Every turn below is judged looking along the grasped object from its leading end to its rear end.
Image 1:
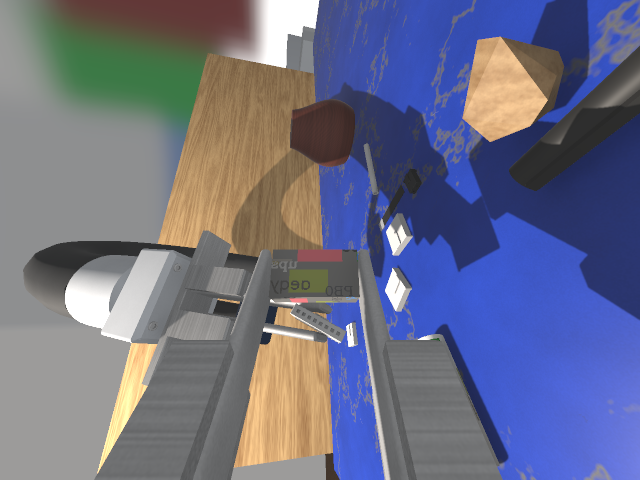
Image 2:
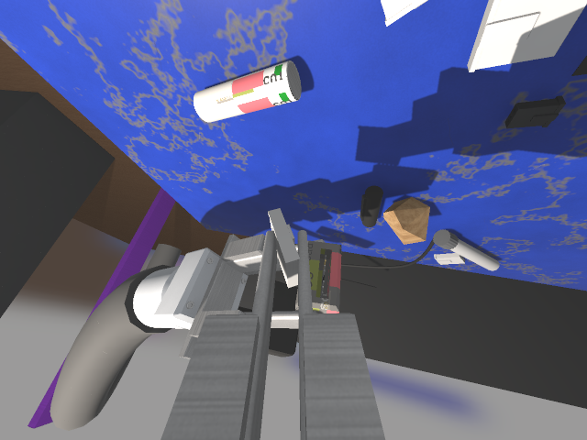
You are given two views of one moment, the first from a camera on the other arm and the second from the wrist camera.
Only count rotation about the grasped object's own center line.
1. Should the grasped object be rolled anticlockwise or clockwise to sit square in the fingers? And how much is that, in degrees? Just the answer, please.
18.5° anticlockwise
